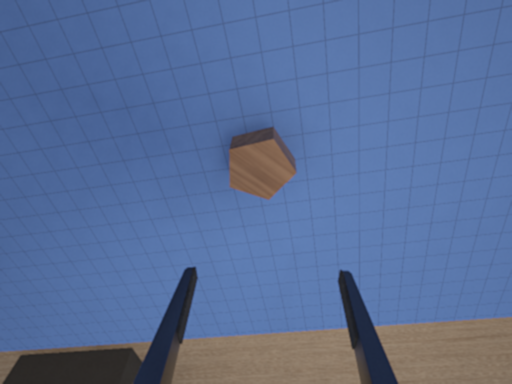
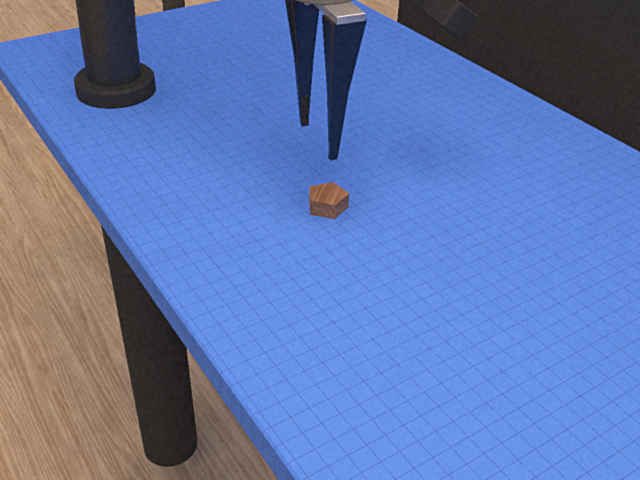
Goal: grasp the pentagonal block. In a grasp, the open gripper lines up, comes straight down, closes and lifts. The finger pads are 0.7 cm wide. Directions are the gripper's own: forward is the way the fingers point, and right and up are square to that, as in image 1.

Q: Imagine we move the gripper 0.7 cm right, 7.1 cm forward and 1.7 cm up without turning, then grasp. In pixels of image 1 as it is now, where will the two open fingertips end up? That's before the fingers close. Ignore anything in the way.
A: (230, 152) and (333, 153)

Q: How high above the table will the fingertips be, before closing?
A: 0.4 cm

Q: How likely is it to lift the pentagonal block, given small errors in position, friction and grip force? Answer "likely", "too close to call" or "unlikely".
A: too close to call

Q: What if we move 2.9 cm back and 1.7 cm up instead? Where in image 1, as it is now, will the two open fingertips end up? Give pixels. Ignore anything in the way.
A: (172, 307) and (362, 312)

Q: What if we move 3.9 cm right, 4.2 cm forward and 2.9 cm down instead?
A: (286, 250) and (389, 252)

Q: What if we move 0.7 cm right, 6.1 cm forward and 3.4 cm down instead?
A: (233, 233) and (326, 235)

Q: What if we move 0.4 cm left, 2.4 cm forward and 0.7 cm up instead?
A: (196, 220) and (322, 222)

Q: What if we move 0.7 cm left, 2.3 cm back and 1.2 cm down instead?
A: (170, 341) and (325, 346)

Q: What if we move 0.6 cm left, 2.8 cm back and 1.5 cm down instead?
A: (170, 359) and (329, 365)

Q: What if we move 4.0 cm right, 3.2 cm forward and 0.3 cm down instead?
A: (290, 227) and (409, 230)

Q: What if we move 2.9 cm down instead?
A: (205, 314) and (330, 318)
